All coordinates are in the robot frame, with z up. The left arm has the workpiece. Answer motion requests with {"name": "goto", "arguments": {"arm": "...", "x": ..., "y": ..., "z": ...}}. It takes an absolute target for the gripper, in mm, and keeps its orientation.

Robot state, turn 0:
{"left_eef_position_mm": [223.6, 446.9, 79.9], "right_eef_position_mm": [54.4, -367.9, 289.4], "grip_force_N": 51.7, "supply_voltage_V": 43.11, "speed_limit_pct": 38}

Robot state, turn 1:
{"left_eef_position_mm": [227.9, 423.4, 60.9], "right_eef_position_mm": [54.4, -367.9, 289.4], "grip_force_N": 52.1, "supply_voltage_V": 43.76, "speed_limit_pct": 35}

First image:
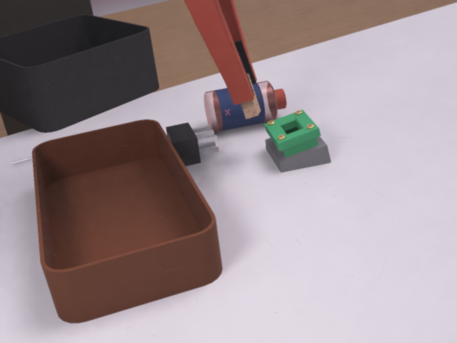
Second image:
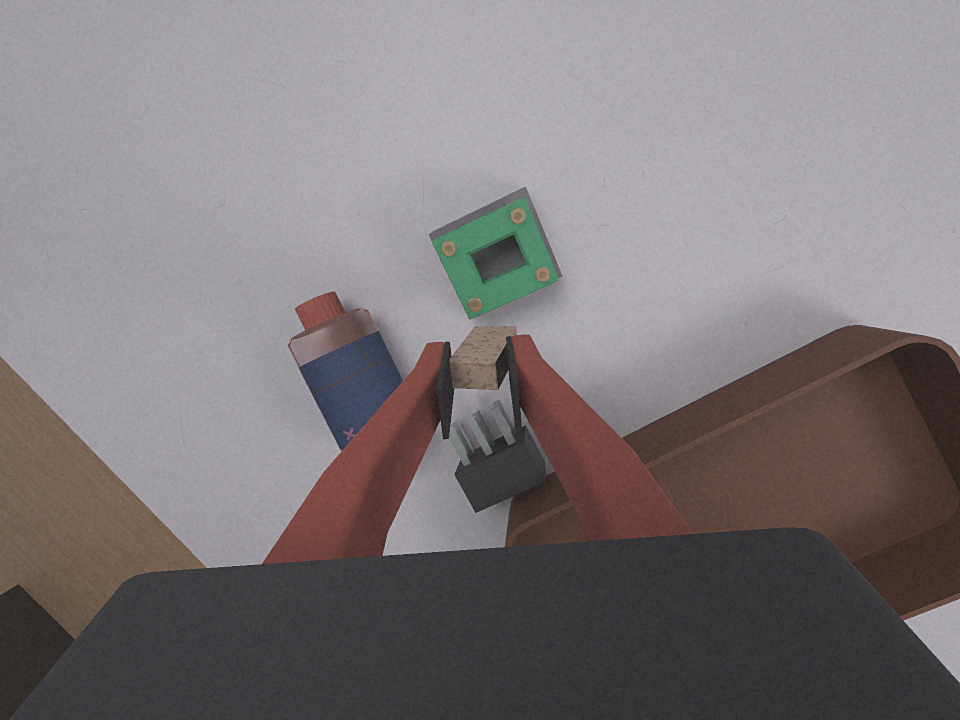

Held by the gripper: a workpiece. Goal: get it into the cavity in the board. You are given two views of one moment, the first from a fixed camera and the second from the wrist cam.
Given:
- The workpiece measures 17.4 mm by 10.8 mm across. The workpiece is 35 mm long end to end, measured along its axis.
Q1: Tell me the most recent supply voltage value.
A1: 43.76 V
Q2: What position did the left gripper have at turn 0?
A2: [223.6, 446.9, 79.9]
